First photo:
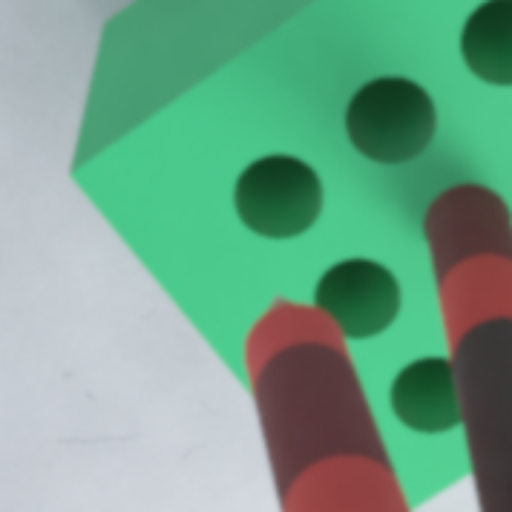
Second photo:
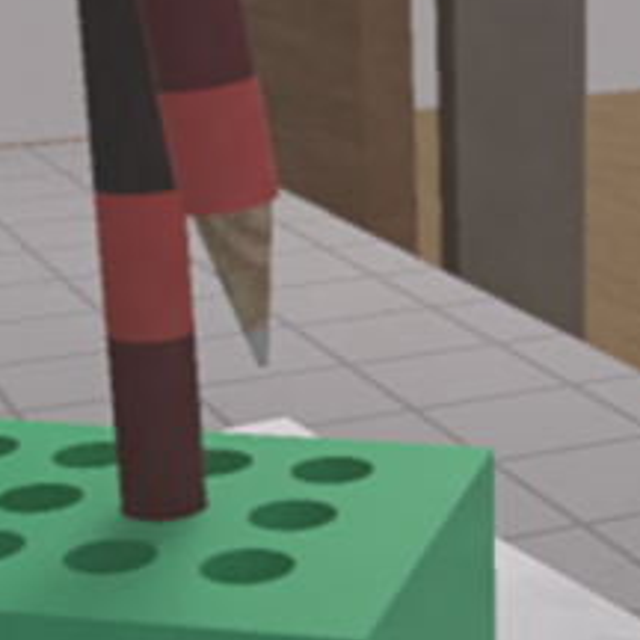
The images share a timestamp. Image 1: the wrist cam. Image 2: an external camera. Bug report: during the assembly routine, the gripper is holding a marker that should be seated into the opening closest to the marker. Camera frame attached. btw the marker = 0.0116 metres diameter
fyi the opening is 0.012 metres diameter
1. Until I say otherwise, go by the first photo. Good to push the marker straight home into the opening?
No. Tilt the marker's back end 5 deg to the left and 6 deg away from the viewer, pivoting on its leading end. Shift the marker 3.9 mm toward the viewer. Then slide it straight in.
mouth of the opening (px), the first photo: (278, 197)
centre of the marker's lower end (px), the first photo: (278, 299)
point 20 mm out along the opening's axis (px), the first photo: (280, 254)
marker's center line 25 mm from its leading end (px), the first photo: (299, 366)
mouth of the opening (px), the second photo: (247, 566)
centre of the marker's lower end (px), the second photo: (263, 366)
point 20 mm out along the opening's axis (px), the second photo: (237, 411)
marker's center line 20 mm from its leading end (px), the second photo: (230, 203)
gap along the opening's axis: 24.9 mm
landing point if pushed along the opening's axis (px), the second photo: (274, 558)
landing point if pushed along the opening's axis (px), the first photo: (276, 224)
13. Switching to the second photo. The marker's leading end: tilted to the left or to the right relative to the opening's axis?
right
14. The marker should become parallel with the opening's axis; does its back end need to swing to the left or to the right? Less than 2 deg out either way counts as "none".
right
